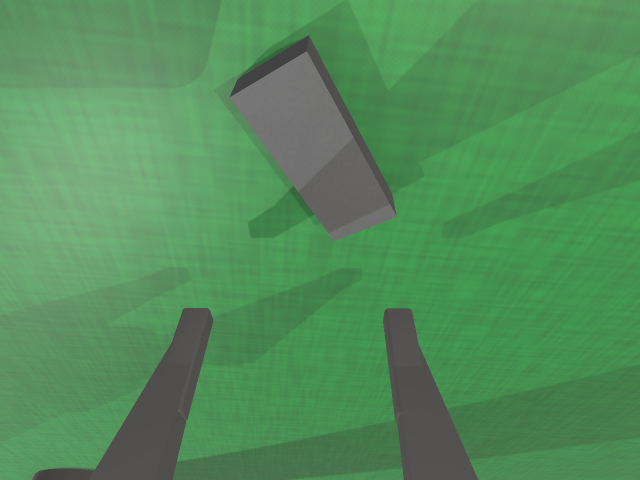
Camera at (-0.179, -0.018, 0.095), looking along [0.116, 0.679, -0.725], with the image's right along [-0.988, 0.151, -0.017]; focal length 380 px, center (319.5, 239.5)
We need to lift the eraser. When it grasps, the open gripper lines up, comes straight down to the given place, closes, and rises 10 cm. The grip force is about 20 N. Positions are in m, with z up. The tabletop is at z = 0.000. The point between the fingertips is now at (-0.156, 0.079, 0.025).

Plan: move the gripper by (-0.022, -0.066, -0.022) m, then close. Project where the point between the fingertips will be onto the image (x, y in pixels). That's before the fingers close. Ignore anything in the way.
(342, 61)

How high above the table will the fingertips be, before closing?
0.003 m

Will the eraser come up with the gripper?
No.
